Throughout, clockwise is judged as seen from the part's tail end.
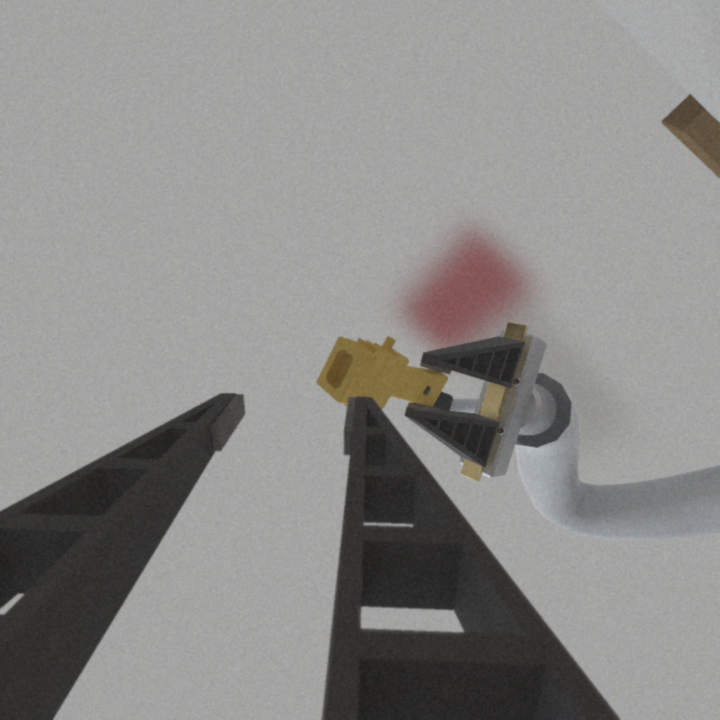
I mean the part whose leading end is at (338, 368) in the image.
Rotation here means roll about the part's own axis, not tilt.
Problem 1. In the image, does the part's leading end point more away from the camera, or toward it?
toward
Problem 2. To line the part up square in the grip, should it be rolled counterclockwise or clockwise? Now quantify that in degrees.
clockwise, 14 degrees
